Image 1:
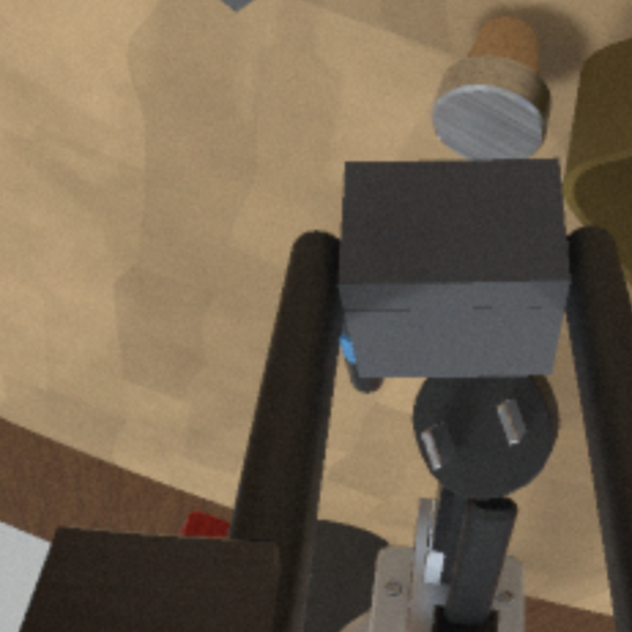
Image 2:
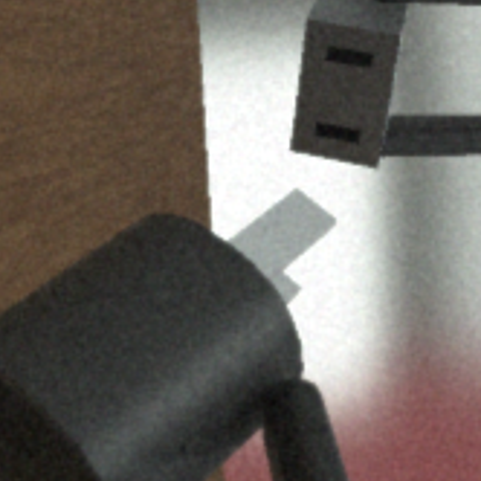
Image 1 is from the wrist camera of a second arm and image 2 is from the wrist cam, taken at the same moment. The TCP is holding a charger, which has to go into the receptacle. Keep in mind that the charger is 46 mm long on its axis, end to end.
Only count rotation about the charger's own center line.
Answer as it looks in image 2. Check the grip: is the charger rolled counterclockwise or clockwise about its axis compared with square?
Clockwise
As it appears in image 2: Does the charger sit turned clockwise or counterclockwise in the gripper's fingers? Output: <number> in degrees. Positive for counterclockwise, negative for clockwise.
-15
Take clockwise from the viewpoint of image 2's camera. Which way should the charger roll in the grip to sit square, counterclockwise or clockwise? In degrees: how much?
15° counterclockwise
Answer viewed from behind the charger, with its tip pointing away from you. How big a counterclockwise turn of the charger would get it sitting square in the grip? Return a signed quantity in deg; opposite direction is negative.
15
